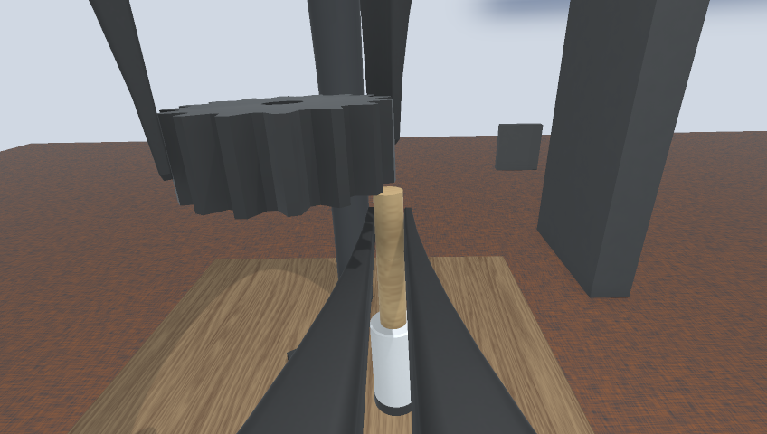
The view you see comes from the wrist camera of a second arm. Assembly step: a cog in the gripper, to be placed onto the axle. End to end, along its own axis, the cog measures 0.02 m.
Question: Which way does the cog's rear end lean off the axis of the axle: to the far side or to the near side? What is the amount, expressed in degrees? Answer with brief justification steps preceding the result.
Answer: Leading end at (293, 180)
20 mm back along its center line: (282, 103)
If it were straight, that would be at (282, 103)
The difference has a component of 0.0 px to the near side
At about 0.61 px/mm, that's 0.0 / 0.61 = 0.0 mm
Its rear end leans asin(0.0 / 20) = 0° that way
=> 0°

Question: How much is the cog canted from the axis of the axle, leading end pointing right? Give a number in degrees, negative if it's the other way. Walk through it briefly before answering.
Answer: Leading end at (293, 180)
20 mm back along its center line: (282, 103)
If it were straight, that would be at (282, 103)
The difference has a component of 0.0 px right
At about 4.12 px/mm, that's 0.0 / 4.12 = 0.0 mm
Its rear end leans asin(0.0 / 20) = 0° that way
=> 0

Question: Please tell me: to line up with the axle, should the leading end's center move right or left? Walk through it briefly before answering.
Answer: Leading end at (293, 180), axle at (387, 190)
Gap along the axis ≈ 10.0 mm
Pushed straight on, it lands at (297, 215)
Its miss has a component of 91.4 px left
Scale that way ≈ 3.36 px/mm
Offset = 91.4 / 3.36 = 27.2 mm
=> Right

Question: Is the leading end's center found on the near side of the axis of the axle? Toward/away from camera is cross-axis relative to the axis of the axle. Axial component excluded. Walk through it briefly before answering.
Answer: Leading end at (293, 180), axle at (387, 190)
Gap along the axis ≈ 10.0 mm
Pushed straight on, it lands at (297, 215)
Its miss has a component of 17.7 px to the near side
Scale that way ≈ 1.07 px/mm
Offset = 17.7 / 1.07 = 16.5 mm
=> Yes
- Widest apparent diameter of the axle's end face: 30 px
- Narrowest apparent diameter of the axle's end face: 9 px
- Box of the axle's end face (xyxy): [372, 186, 402, 195]
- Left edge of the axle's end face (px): (372, 191)
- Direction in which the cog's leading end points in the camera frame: [0.04, 0.93, 0.35]
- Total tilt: 0°
